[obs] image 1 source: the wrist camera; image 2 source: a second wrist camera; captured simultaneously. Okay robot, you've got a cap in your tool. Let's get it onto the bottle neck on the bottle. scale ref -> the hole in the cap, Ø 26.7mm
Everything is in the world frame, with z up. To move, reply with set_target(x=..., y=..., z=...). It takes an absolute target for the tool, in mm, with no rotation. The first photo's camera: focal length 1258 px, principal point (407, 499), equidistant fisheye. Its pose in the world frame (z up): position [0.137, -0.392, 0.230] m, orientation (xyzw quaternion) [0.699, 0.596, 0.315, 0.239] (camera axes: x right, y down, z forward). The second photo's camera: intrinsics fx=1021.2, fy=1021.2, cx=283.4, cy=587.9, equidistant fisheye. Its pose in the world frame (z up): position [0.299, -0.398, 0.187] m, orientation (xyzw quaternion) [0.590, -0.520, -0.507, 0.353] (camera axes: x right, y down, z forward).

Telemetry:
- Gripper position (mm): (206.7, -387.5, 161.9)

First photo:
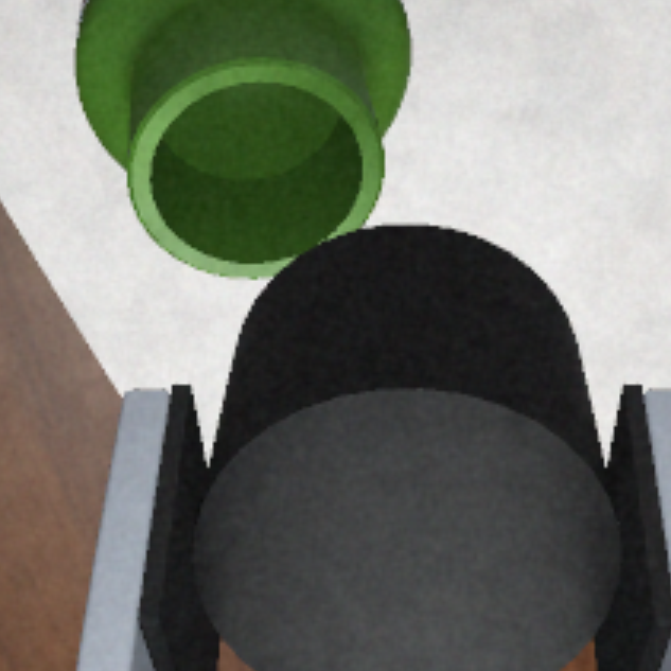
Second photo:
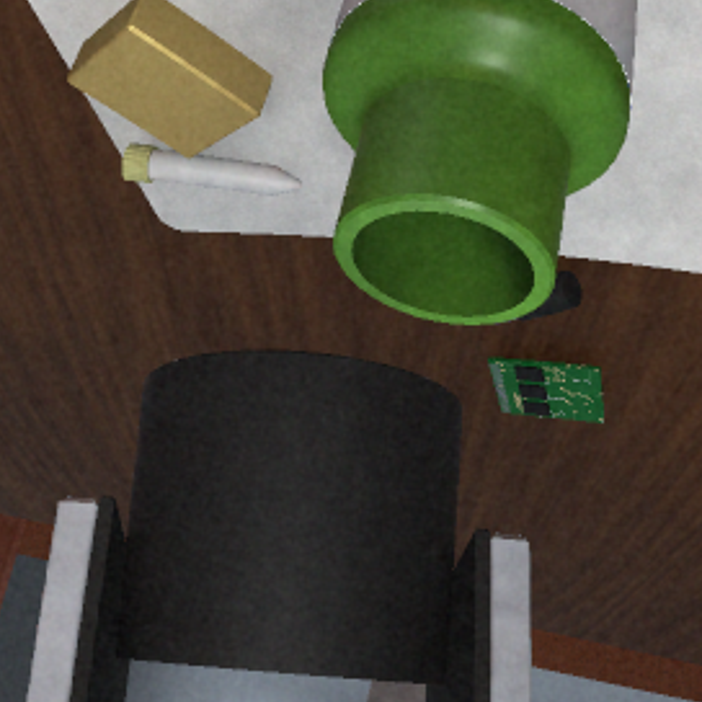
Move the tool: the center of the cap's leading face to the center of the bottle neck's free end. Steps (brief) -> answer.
Now at (206.7, -387.5, 161.9)
Move by (-9.0, -10.3, -23.6)
x: 206.7 - 9.0 = 197.7
y: -387.5 - 10.3 = -397.8
z: 161.9 - 23.6 = 138.3
Answer: set_target(x=197.7, y=-397.8, z=138.3)
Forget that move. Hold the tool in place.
set_target(x=206.7, y=-387.5, z=161.9)
